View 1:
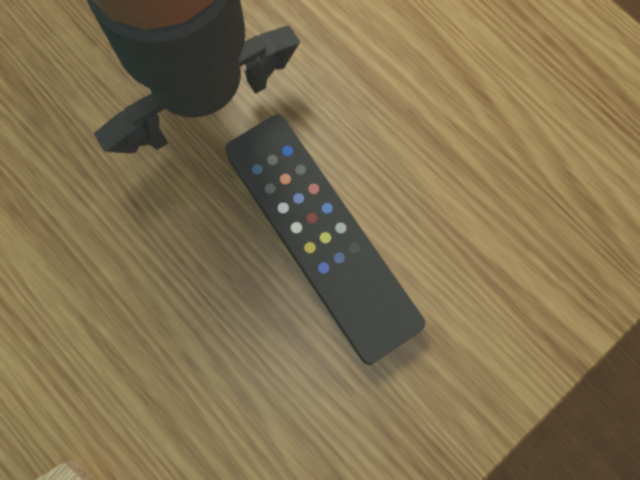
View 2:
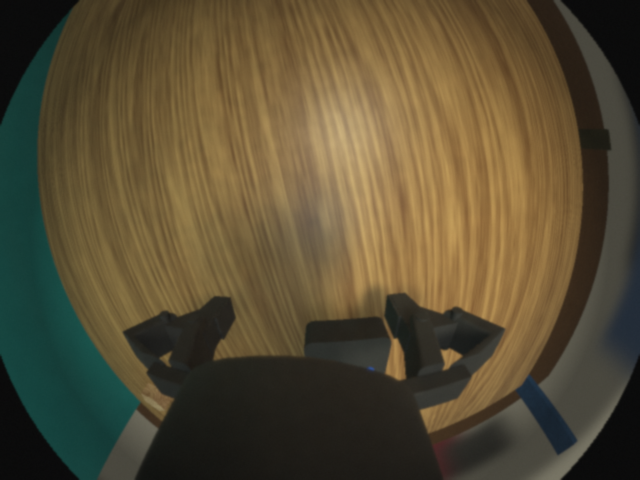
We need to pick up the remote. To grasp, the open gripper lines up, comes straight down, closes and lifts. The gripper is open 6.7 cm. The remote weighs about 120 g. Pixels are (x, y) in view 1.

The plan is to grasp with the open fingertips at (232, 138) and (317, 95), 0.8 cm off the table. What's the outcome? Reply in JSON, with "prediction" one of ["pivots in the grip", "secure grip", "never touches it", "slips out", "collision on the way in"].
{"prediction": "collision on the way in"}
